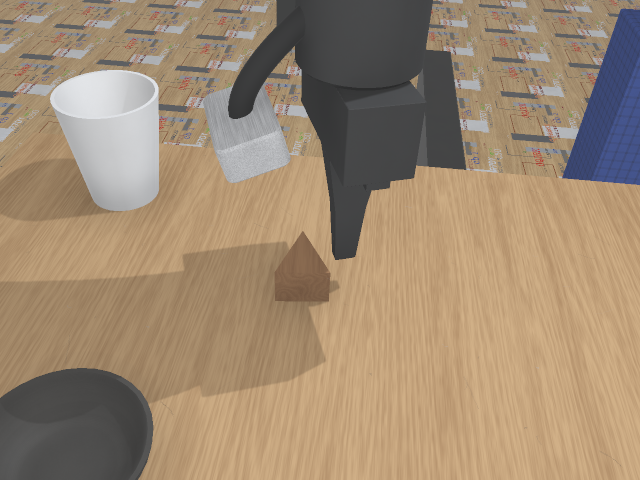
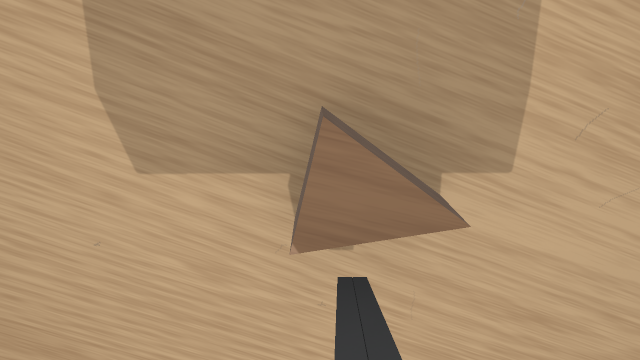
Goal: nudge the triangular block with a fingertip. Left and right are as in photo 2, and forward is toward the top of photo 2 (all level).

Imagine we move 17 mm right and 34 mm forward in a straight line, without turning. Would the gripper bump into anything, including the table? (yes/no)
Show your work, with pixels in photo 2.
Path of the gripper's tip: [351, 298] to [414, 188]
Height above the table: 27 mm to 27 mm
After 12 mm, a finger hits the triangular block at [356, 244].
Answer: yes
